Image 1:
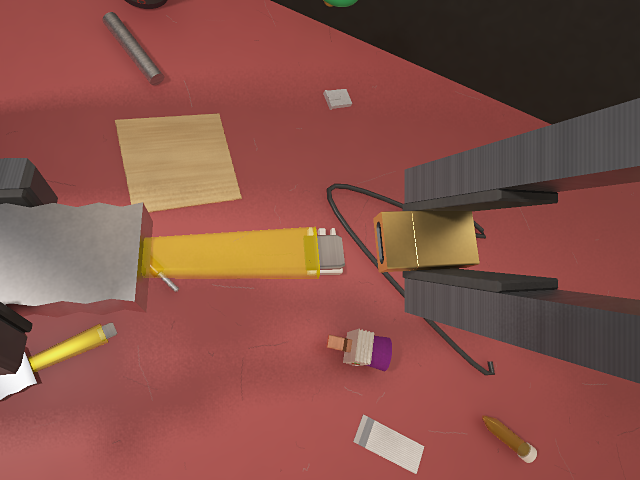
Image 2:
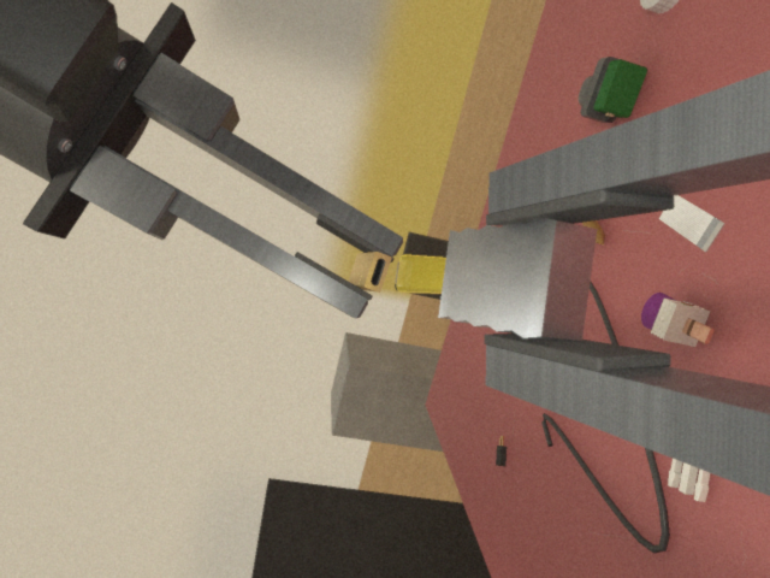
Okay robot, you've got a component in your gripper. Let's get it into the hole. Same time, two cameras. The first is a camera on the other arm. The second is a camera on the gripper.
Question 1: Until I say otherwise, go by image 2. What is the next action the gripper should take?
Turn the component 11° clockwise, as seen from its tail end. Shift the component 0.0049 m towards the camera. Then push it straight in.
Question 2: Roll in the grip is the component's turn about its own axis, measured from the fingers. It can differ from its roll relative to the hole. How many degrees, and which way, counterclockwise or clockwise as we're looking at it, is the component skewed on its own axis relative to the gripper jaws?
7 degrees clockwise
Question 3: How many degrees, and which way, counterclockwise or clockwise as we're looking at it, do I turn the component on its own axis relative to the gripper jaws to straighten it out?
7 degrees counterclockwise
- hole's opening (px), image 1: [380, 242]
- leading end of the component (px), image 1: [342, 251]
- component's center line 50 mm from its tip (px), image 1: [133, 257]
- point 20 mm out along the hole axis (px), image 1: [300, 245]
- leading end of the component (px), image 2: [398, 273]
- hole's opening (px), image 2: [378, 271]
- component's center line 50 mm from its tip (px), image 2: [465, 276]
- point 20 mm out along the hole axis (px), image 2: [397, 272]
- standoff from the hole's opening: 0.0086 m
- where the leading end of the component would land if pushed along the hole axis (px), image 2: [390, 273]
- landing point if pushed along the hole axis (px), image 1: [374, 250]
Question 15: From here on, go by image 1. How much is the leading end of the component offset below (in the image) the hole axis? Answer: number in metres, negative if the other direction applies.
0.0019
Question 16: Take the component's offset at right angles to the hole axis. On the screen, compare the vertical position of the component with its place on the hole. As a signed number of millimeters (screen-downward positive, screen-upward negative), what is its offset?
+1.9 mm
